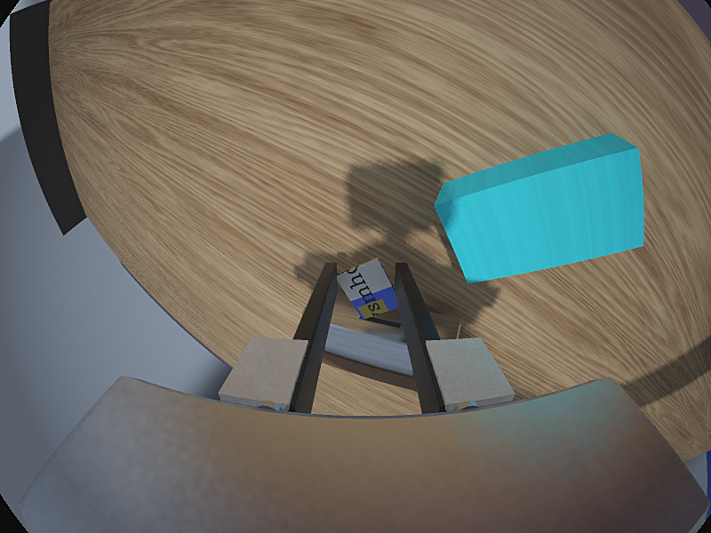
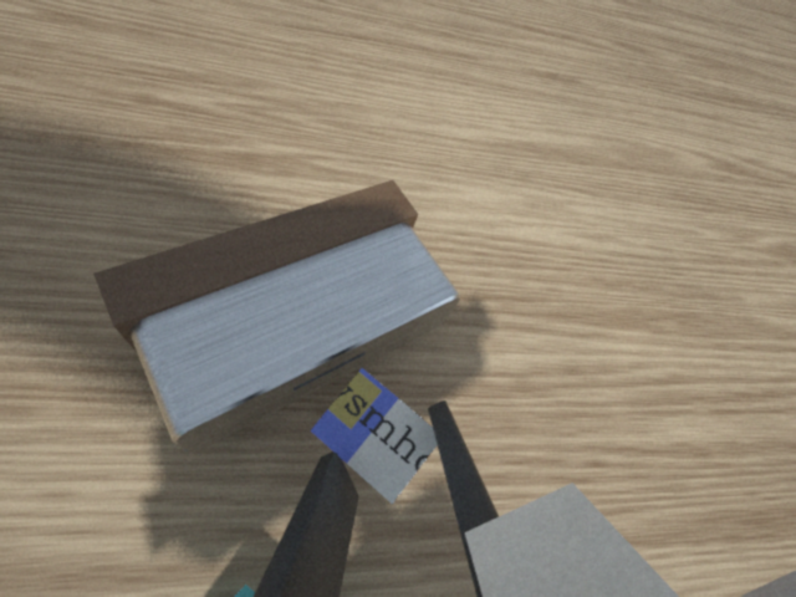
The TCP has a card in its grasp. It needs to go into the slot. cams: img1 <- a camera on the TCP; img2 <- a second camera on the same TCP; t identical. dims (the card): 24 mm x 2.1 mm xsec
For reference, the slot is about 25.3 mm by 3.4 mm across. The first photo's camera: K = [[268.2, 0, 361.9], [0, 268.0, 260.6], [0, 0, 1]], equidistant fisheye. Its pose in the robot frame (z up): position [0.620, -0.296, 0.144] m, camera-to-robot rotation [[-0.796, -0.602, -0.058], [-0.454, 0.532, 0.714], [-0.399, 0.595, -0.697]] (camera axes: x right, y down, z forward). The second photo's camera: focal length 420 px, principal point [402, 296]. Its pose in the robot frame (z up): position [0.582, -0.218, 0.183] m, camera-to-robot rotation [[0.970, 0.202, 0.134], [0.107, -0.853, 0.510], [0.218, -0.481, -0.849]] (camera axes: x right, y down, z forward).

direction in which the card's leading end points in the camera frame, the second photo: [-0.77, -0.62, 0.15]
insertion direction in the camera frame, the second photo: [-0.53, -0.79, 0.31]
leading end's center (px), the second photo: [337, 398]
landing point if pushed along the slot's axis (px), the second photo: [323, 374]
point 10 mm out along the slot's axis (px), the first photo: [377, 309]
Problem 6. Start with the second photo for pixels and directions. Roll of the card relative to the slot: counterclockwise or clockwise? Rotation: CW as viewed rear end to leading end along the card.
counterclockwise
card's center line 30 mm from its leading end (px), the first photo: [357, 270]
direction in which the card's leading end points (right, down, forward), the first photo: [0.44, 0.79, 0.42]
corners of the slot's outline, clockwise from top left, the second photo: [293, 387], [365, 351], [364, 355], [293, 391]
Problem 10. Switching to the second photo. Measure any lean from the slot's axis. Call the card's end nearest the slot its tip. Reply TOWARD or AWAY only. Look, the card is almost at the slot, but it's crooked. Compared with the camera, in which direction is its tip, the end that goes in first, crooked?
TOWARD
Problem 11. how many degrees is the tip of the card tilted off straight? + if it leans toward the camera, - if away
+4°
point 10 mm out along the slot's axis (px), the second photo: [346, 398]
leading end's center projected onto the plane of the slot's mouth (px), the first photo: [383, 322]
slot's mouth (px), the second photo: [330, 370]
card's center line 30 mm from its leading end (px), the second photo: [413, 464]
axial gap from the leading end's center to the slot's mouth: 9 mm
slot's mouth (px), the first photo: [379, 321]
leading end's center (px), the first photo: [382, 312]
